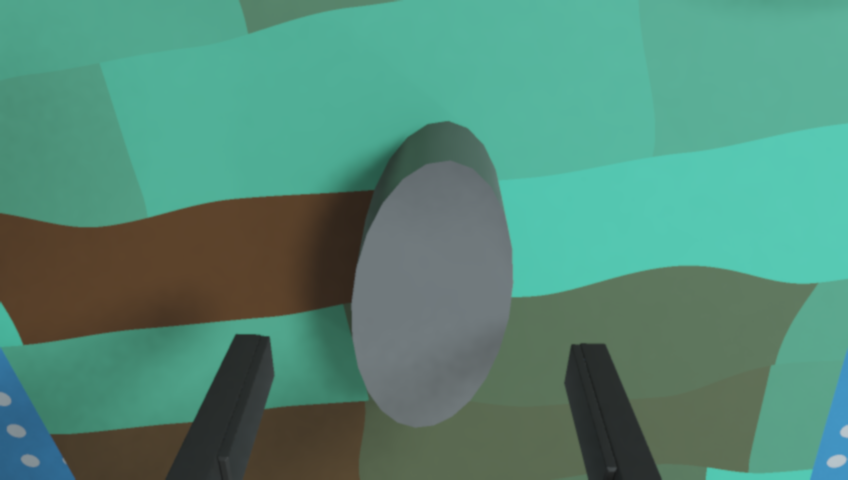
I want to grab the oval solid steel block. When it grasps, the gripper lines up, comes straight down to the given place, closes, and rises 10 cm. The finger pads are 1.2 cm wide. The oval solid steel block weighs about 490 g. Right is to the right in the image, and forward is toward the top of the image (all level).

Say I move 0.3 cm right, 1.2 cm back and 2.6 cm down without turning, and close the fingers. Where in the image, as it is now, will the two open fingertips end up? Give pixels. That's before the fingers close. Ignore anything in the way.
(308, 325) and (555, 332)

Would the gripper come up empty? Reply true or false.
false

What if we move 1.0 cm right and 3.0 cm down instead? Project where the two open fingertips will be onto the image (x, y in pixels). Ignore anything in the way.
(334, 281) and (584, 288)

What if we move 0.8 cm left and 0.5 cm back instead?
(239, 372) and (528, 380)

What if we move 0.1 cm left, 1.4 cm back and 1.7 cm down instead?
(288, 351) and (544, 358)

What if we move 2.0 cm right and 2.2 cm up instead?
(352, 430) and (691, 439)

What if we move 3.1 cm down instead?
(297, 278) and (546, 285)
